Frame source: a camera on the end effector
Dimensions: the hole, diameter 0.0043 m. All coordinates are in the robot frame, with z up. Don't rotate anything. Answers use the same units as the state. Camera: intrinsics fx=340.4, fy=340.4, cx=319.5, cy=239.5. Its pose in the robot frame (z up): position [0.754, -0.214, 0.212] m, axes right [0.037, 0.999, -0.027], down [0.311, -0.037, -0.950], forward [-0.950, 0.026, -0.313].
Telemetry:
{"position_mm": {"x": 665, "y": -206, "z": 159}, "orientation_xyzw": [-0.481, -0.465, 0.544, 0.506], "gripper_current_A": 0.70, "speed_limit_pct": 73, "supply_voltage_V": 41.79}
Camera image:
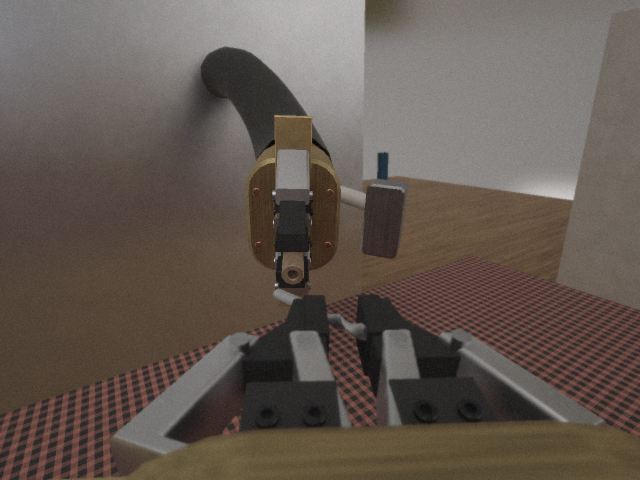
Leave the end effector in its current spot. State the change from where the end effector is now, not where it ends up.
{"x": 0, "y": 0, "z": 0}
